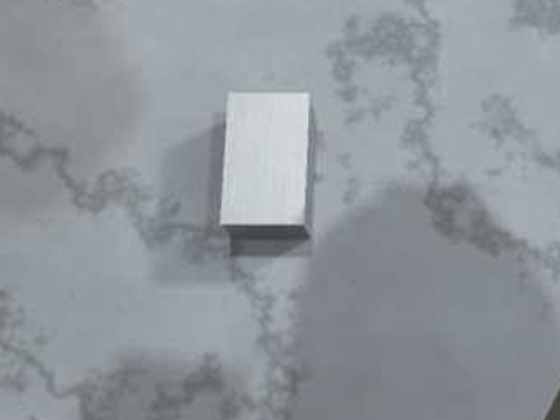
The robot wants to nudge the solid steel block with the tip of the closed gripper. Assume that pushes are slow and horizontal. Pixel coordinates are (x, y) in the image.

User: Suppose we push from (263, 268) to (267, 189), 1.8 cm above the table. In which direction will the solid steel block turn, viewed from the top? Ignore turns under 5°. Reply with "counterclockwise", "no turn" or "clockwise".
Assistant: no turn
